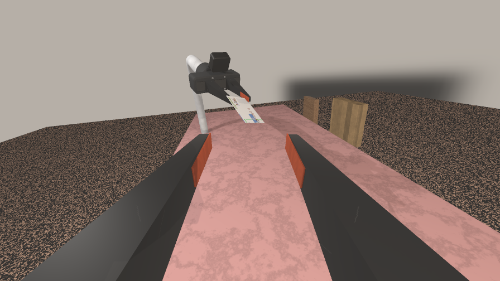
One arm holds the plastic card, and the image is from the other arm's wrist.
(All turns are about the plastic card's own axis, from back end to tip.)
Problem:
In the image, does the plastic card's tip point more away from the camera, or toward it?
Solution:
Toward

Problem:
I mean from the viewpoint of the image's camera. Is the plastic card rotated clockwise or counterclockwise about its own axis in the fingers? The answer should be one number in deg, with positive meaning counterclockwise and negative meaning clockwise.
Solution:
-19

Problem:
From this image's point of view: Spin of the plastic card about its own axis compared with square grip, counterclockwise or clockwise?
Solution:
Clockwise

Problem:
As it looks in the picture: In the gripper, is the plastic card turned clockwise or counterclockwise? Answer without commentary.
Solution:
Clockwise

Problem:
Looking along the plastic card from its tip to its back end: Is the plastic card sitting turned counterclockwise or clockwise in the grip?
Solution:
Clockwise
